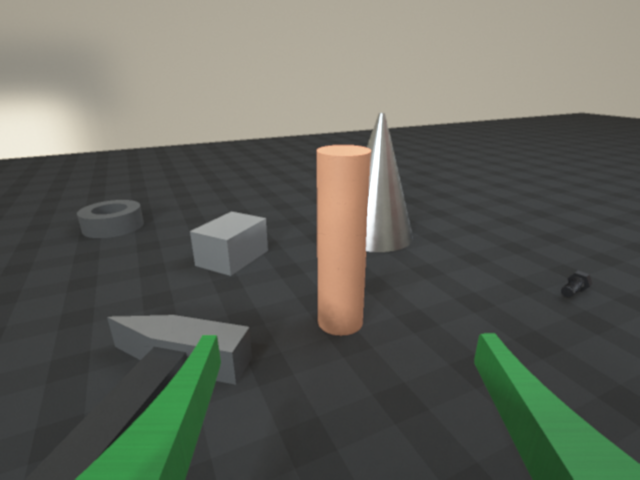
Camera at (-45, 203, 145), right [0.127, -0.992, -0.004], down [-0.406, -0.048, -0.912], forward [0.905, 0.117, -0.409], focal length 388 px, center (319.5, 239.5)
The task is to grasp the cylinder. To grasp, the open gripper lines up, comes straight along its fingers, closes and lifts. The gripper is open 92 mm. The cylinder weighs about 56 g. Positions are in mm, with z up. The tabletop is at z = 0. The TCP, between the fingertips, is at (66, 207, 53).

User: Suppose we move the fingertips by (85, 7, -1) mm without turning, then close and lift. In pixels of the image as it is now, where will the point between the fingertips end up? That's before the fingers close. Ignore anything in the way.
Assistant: (345, 248)

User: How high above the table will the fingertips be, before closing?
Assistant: 51 mm

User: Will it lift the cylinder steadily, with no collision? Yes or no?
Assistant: Yes
